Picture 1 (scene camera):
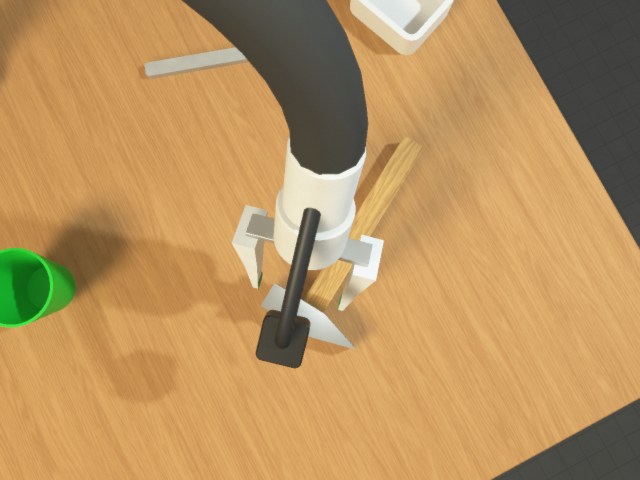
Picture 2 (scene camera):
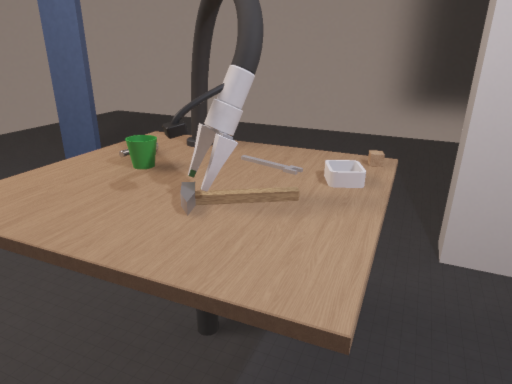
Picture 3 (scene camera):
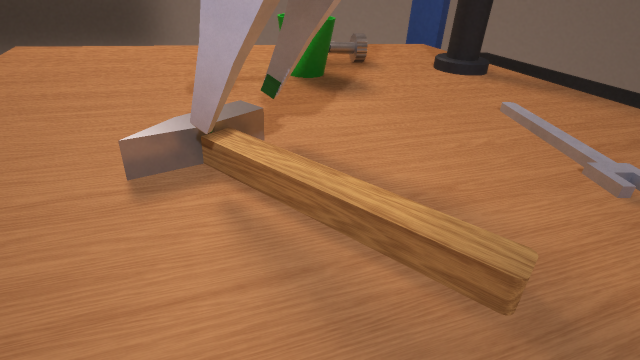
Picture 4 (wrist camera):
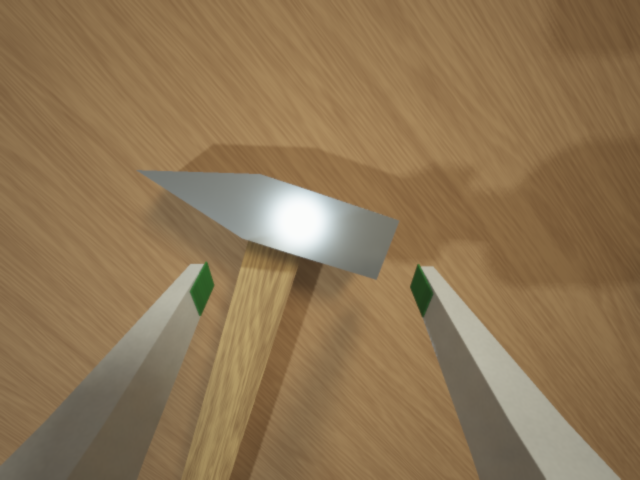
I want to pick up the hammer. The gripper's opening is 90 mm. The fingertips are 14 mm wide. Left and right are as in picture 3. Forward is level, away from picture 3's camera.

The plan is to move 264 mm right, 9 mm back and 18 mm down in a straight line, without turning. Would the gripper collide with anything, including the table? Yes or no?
No
